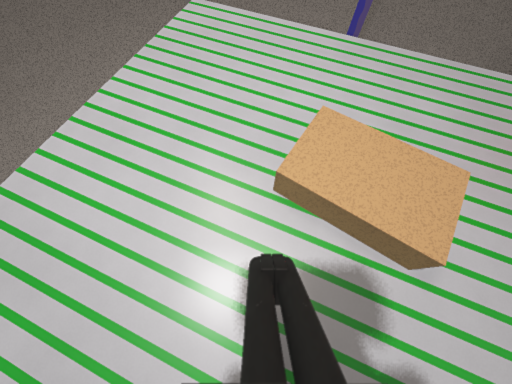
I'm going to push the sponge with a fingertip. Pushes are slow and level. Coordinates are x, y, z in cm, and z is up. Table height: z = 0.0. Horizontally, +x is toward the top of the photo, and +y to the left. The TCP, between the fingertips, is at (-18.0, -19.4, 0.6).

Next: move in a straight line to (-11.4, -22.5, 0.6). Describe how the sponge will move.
It slides, and turns clockwise by about 25° (seen from above).

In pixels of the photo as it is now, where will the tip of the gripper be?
(311, 173)

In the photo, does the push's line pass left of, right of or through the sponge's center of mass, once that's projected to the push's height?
Left of it
